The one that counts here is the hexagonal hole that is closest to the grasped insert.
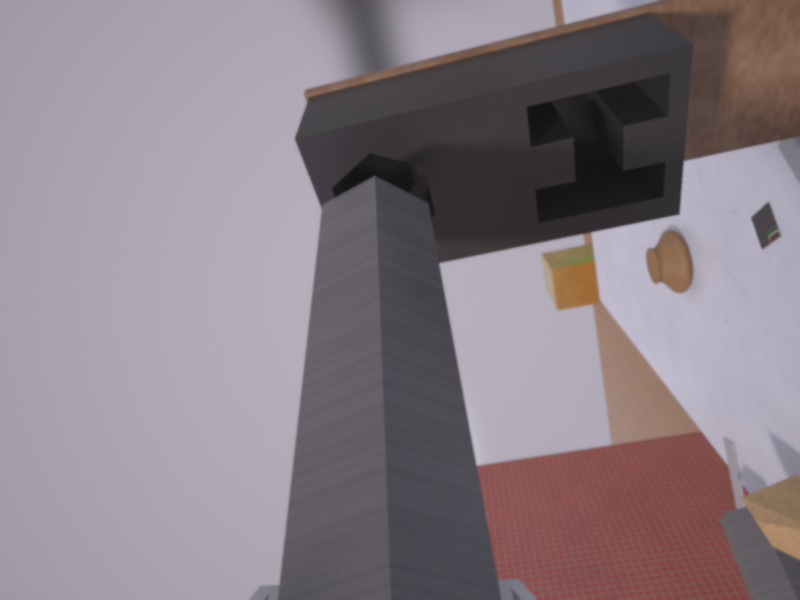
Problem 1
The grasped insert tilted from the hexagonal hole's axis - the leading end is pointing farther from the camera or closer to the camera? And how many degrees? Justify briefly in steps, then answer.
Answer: If it were straight, the grasped insert would be seen about 32° from end-on
It's seen about 32° from end-on
Its tail end leans 32 - 32 = 0°
Answer: 0°
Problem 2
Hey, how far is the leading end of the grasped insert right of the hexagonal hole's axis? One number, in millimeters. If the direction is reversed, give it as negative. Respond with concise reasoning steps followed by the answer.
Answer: Leading end at (376,230), hexagonal hole at (384,201)
Gap along the axis ≈ 21.5 mm
Pushed straight in, it lands at (377,195)
Its miss has a component of 7.0 px left
Scale that way ≈ 3.02 px/mm
Offset = 7.0 / 3.02 = 2.3 mm
Answer: -2.3
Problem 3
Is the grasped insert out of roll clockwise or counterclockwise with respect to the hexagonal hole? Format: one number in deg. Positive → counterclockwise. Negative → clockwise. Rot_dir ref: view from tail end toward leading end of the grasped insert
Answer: -14
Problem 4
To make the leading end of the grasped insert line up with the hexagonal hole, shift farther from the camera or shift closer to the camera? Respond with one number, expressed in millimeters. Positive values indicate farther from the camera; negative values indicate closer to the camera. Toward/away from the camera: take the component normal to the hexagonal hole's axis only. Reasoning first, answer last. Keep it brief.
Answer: Leading end at (376,230), hexagonal hole at (384,201)
Gap along the axis ≈ 21.5 mm
Pushed straight in, it lands at (377,195)
Its miss has a component of 6.1 px closer to the camera
Scale that way ≈ 2.67 px/mm
Offset = 6.1 / 2.67 = 2.3 mm
Answer: +2.3
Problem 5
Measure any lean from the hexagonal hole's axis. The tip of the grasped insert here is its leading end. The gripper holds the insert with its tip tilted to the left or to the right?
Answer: The tip is tilted to the left.
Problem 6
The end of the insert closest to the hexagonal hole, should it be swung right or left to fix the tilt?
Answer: It should be swung right.
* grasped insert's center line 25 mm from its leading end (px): (377,280)
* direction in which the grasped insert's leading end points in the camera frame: [-0.07, -0.62, 0.78]
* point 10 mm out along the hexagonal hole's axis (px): (384,217)
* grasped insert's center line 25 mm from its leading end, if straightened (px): (373,280)
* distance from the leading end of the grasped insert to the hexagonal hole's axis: 3.2 mm
